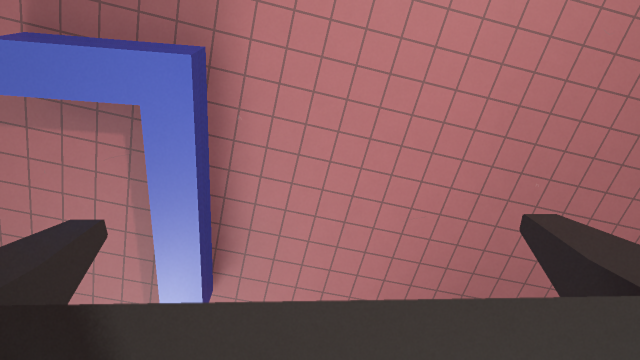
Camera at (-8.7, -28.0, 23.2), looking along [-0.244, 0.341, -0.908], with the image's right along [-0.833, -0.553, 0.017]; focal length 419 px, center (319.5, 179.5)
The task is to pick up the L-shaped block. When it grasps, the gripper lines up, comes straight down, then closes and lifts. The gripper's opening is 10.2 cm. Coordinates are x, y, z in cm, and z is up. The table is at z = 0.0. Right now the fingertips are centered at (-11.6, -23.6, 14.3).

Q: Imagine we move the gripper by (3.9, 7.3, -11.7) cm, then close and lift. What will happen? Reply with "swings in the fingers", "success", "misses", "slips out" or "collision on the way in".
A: success

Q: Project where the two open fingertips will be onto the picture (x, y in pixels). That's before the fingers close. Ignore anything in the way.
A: (81, 177) and (272, 175)

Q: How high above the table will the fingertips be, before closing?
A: 2.6 cm
